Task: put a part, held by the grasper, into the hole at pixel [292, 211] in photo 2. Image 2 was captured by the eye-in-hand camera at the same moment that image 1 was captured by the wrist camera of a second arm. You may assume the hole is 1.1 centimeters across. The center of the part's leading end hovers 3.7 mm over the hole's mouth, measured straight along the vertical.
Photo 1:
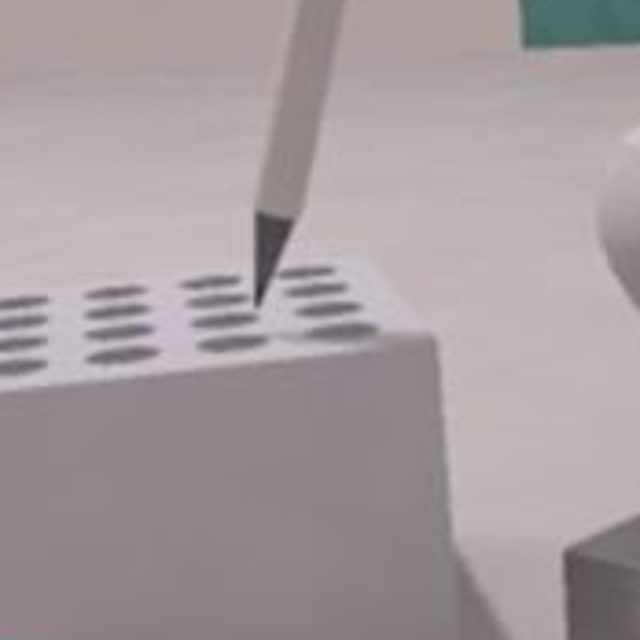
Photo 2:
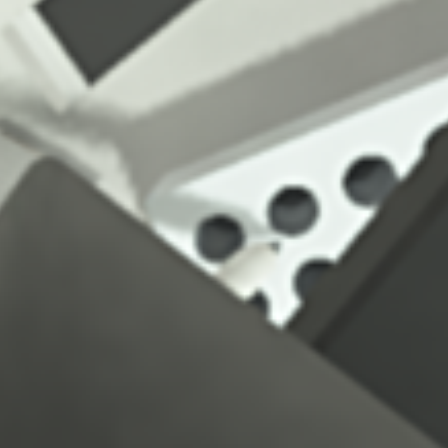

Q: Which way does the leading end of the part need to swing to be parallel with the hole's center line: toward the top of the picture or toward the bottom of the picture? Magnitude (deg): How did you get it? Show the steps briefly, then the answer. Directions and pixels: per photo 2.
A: Leading end at (280, 242)
30 mm back along its center line: (232, 283)
If it were straight, that would be at (281, 270)
The difference has a component of 16.0 px toward the bottom of the picture
At about 5.44 px/mm, that's 16.0 / 5.44 = 2.9 mm
Its rear end leans asin(2.9 / 30) = 6° that way, so its leading end points toward the top of the picture
Answer: Down, 6 degrees

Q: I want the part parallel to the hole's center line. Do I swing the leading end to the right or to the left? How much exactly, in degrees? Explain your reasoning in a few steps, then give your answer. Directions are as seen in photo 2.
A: Leading end at (280, 242)
30 mm back along its center line: (232, 283)
If it were straight, that would be at (281, 270)
The difference has a component of 47.4 px to the left
At about 5.6 px/mm, that's 47.4 / 5.6 = 8.5 mm
Its rear end leans asin(8.5 / 30) = 16° that way, so its leading end points to the right
Answer: Left, 16 degrees

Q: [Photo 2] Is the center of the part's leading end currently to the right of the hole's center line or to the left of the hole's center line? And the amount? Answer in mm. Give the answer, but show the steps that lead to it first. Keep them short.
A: Leading end at (280, 242), hole at (292, 211)
Gap along the axis ≈ 3.7 mm
Pushed straight in, it lands at (280, 239)
Its miss has a component of 10.1 px to the left
Scale that way ≈ 4.95 px/mm
Offset = 10.1 / 4.95 = 2.0 mm
Answer: Left, 2.0 mm

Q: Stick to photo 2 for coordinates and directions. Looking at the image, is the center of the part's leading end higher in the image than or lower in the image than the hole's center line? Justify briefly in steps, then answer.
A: Leading end at (280, 242), hole at (292, 211)
Gap along the axis ≈ 3.7 mm
Pushed straight in, it lands at (280, 239)
Its miss has a component of 28.2 px toward the bottom of the picture
Scale that way ≈ 4.87 px/mm
Offset = 28.2 / 4.87 = 5.8 mm
Answer: Lower
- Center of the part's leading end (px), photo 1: (256, 308)
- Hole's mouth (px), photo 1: (233, 343)
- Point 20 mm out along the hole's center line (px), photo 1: (217, 203)
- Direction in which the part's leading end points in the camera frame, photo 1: [-0.23, 0.92, 0.32]
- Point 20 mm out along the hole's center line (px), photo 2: (294, 226)
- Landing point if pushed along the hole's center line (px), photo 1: (259, 333)
